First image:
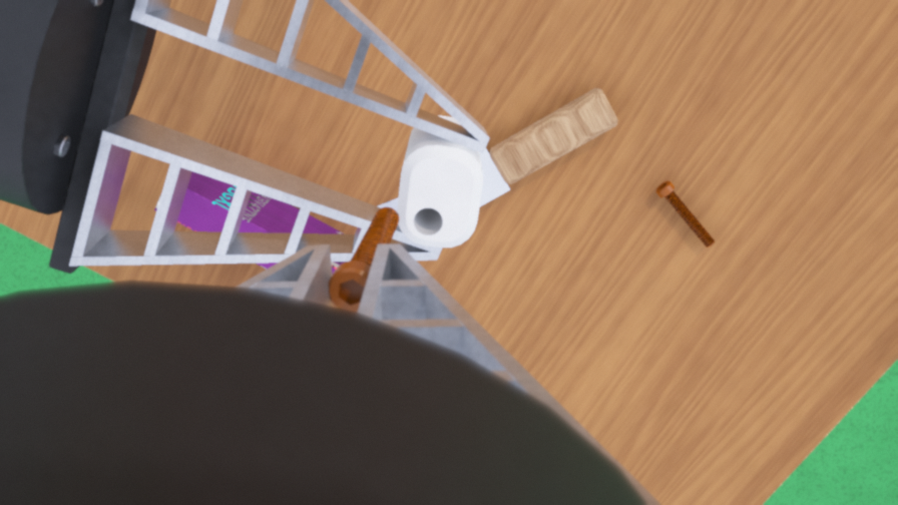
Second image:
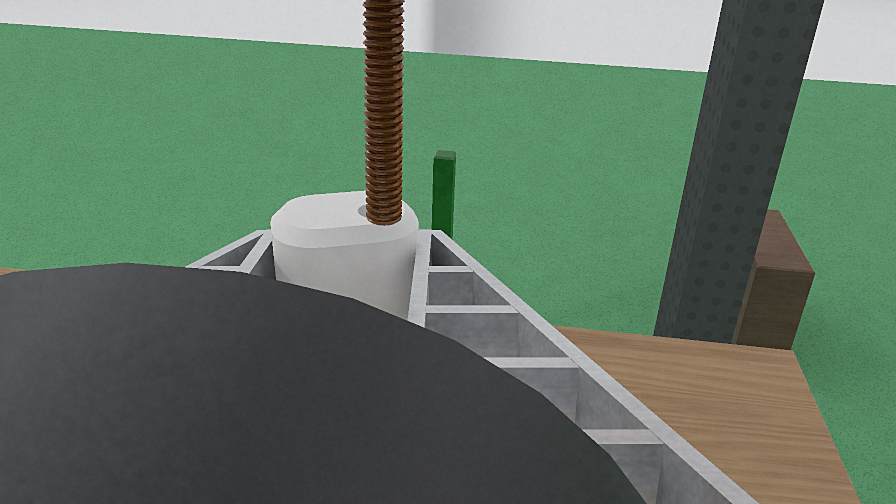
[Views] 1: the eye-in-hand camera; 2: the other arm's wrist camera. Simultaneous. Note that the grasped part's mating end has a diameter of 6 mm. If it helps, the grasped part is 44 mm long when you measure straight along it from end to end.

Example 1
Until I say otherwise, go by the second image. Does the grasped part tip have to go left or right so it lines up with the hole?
Left

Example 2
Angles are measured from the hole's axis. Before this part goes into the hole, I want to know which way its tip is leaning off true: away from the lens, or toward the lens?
Away from the lens

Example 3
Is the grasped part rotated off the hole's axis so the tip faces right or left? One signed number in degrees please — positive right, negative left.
-1

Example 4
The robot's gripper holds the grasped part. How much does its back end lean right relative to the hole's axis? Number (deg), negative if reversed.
1

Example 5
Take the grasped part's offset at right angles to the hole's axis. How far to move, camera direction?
10 mm away from the camera.

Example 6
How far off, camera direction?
10 mm too close to the camera.
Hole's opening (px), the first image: x=428, y=221
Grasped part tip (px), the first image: x=387, y=218
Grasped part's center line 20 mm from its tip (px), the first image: x=373, y=247
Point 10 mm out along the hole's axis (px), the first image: x=427, y=235
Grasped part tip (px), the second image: x=384, y=217
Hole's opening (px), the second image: x=378, y=210
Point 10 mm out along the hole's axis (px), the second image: x=376, y=156
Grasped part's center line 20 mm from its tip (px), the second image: x=383, y=98
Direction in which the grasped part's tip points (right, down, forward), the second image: [-0.04, 0.86, 0.51]
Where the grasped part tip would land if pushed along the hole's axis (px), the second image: x=384, y=233
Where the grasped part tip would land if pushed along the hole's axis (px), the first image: x=388, y=214

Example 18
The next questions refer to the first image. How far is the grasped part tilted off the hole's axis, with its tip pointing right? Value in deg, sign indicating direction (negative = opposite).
4

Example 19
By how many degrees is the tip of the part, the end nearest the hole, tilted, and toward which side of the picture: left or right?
4° to the right
